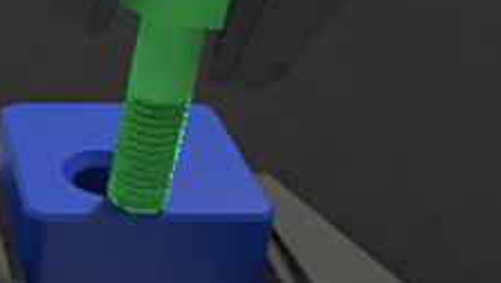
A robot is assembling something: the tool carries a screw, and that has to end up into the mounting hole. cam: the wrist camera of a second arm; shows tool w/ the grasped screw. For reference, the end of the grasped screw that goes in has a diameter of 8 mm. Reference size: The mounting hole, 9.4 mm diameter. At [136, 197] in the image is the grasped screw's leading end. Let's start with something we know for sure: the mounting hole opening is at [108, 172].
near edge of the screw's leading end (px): [134, 213]
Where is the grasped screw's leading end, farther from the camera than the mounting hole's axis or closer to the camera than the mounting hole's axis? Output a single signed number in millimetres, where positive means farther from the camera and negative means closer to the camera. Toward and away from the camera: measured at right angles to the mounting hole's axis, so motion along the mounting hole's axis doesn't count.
-6.2
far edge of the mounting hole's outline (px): [110, 156]
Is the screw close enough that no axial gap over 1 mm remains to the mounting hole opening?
yes
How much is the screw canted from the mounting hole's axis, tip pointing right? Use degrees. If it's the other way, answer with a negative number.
-4
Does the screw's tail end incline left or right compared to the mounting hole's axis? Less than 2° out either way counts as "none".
right
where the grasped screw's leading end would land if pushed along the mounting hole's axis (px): [136, 200]
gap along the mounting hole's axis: 0.4 mm
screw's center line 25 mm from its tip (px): [173, 26]
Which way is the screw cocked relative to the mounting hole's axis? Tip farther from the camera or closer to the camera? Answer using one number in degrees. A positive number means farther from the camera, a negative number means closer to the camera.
0
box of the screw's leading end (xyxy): [107, 182, 165, 214]
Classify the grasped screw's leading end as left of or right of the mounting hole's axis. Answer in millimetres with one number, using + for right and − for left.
+4.1
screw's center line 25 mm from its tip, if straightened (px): [159, 24]
